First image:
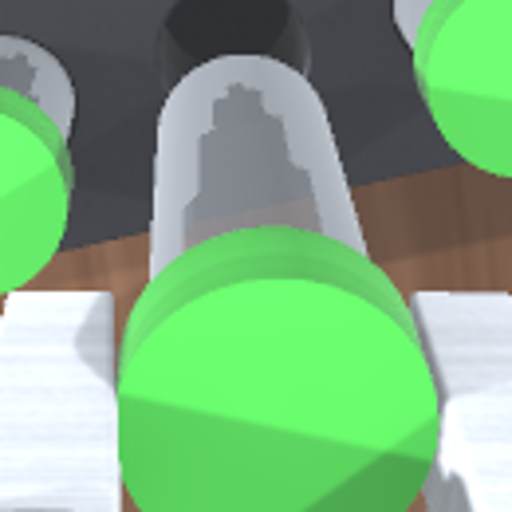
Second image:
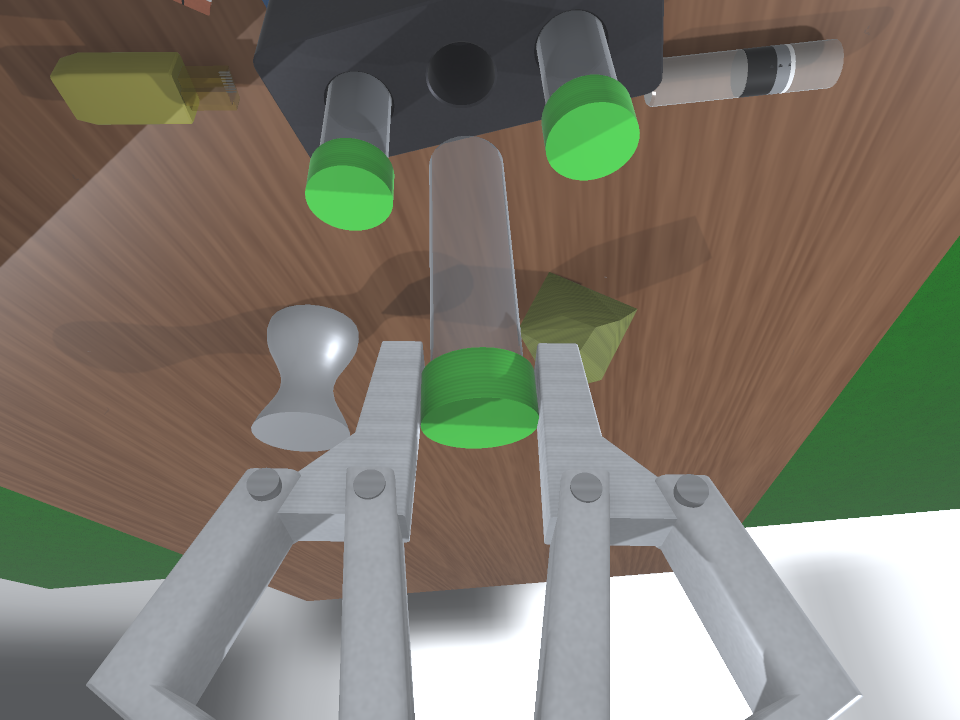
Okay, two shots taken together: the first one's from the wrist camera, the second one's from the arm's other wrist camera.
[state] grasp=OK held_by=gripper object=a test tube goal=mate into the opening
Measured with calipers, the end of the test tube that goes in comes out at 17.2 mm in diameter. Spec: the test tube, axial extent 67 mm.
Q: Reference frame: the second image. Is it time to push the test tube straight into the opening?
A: Yes. It's lined up and straight, so guide it straight in.
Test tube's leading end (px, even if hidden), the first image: (243, 135)
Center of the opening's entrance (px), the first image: (233, 53)
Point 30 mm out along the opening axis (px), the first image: (242, 120)
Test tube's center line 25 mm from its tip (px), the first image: (252, 215)
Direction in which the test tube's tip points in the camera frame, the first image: [0.06, -0.40, 0.91]
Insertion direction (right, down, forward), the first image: [0.06, -0.41, 0.91]
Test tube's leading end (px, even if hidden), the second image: (466, 164)
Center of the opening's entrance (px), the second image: (461, 76)
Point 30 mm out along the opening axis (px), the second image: (465, 152)
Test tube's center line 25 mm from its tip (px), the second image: (470, 244)
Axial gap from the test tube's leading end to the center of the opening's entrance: 34.5 mm
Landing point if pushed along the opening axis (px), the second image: (462, 75)
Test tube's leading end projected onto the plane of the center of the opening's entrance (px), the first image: (232, 55)

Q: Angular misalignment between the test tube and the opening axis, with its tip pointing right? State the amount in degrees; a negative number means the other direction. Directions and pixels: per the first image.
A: 0
